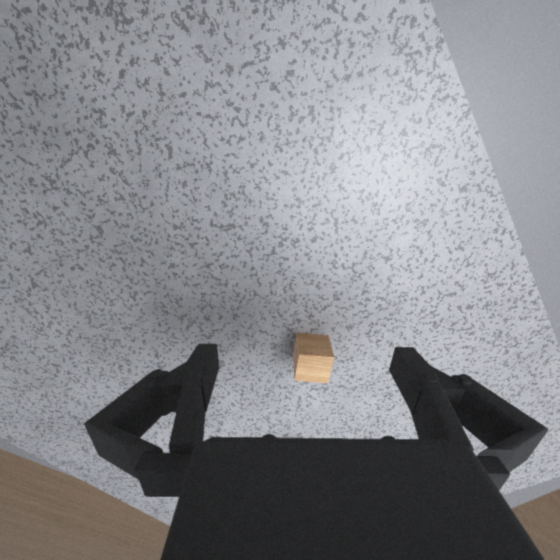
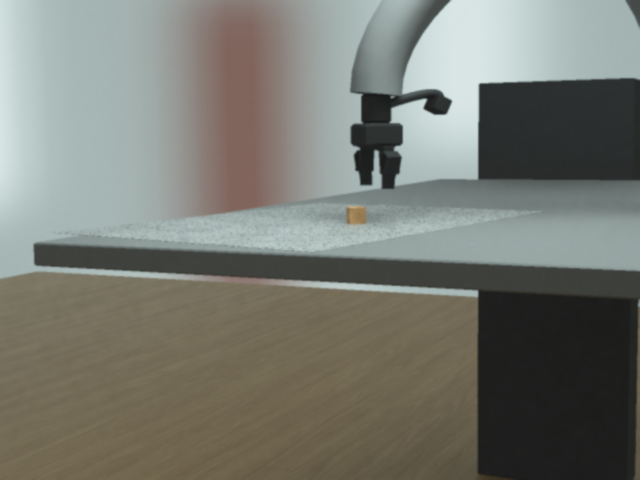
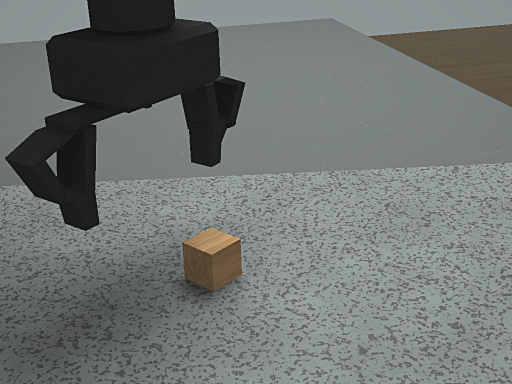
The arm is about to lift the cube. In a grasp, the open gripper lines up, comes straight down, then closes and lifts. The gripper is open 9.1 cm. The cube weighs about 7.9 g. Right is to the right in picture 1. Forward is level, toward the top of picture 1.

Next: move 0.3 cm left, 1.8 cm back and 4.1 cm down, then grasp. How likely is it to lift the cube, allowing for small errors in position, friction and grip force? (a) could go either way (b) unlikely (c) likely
a

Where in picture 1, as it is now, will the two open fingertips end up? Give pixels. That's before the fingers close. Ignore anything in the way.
(228, 335) and (359, 337)
